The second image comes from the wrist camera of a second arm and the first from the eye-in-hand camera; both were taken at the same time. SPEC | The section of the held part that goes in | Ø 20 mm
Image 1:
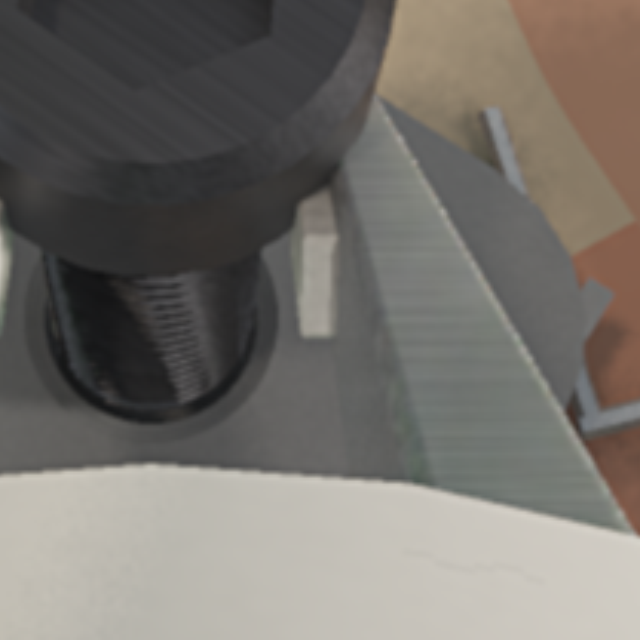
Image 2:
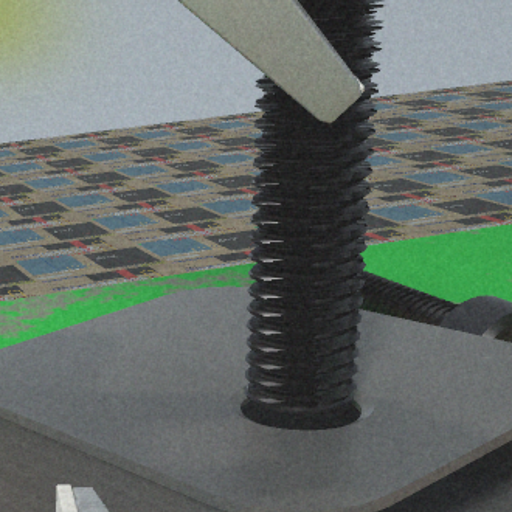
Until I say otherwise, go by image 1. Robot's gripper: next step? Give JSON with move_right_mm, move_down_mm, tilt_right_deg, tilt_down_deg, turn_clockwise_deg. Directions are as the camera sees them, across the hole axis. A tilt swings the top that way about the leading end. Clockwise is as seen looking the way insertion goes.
{"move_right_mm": 0.0, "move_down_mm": -0.3, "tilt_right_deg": 0, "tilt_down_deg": 0, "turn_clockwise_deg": 0}
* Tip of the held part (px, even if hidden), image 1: (151, 315)
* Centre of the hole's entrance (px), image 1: (151, 314)
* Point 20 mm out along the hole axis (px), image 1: (151, 259)
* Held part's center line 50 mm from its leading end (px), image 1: (151, 154)
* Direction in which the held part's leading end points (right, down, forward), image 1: [0.00, 0.38, 0.93]
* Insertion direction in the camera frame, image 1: [0.00, 0.38, 0.93]
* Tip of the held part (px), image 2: (299, 396)
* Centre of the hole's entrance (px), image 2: (300, 402)
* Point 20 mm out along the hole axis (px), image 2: (306, 298)
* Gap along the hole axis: 1.3 mm
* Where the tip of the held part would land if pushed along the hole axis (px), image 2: (298, 402)
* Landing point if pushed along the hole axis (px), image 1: (151, 318)
